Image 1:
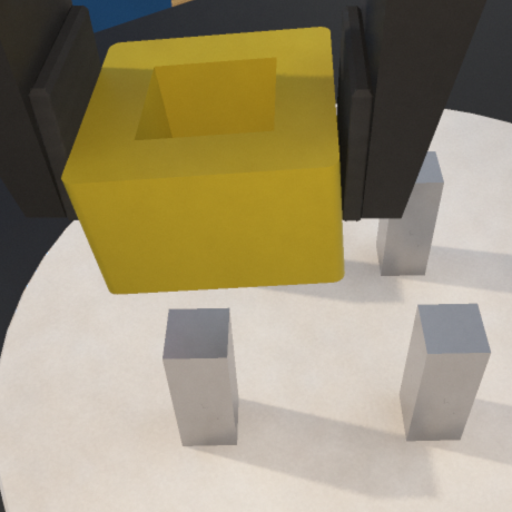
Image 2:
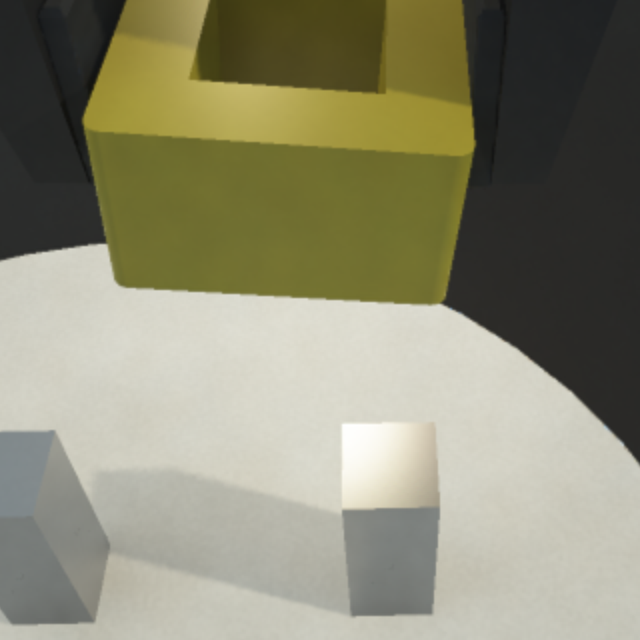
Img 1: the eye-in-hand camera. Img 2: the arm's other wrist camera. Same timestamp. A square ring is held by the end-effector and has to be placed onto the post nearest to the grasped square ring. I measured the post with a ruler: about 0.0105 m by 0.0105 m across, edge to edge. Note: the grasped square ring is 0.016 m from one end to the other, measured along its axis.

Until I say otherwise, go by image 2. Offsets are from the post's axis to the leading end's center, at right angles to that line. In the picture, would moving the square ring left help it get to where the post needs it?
No
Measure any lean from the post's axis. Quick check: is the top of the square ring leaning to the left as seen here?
No.
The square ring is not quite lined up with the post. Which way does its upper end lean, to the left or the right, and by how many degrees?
To the right, 5°
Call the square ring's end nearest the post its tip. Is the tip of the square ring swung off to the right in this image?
No.
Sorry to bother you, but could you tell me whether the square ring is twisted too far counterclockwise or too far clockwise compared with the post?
Clockwise
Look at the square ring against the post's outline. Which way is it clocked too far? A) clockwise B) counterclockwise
A
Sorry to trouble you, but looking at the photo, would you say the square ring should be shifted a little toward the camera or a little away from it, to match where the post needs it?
toward
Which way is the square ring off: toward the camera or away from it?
Away from the camera, 8 mm.
